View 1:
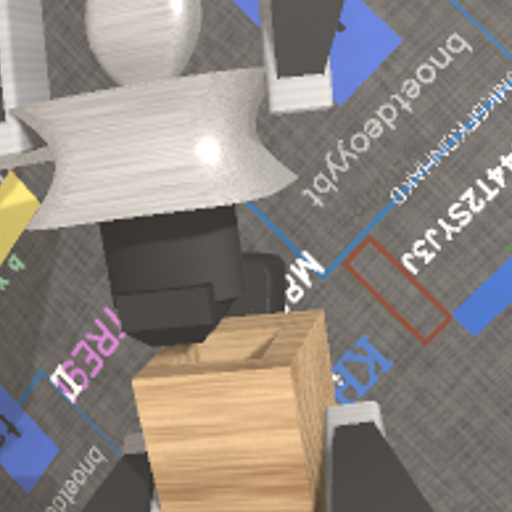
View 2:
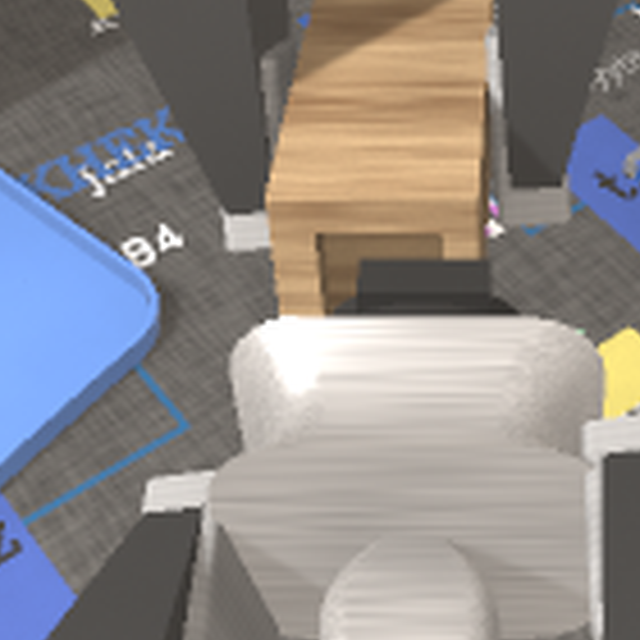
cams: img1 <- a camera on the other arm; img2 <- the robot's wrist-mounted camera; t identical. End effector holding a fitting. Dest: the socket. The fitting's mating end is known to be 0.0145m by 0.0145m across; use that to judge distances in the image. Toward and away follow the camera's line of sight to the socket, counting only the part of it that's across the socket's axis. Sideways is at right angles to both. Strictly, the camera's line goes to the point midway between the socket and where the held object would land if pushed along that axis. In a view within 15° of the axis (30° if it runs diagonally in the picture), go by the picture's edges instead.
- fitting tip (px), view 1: [185, 336]
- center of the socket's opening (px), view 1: [226, 346]
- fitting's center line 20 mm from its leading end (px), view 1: [164, 207]
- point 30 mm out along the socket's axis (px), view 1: [199, 152]
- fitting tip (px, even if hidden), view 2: [429, 286]
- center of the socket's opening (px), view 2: [381, 283]
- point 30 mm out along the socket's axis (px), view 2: [362, 478]
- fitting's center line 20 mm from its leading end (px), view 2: [420, 413]
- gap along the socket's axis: 0.27 cm
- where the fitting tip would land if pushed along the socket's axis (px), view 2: [430, 270]
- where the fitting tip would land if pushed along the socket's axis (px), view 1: [188, 353]
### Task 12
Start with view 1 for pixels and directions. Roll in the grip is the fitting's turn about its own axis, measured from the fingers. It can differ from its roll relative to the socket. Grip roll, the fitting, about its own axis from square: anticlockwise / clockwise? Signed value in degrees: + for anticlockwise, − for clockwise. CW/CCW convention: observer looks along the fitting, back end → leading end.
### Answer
-11
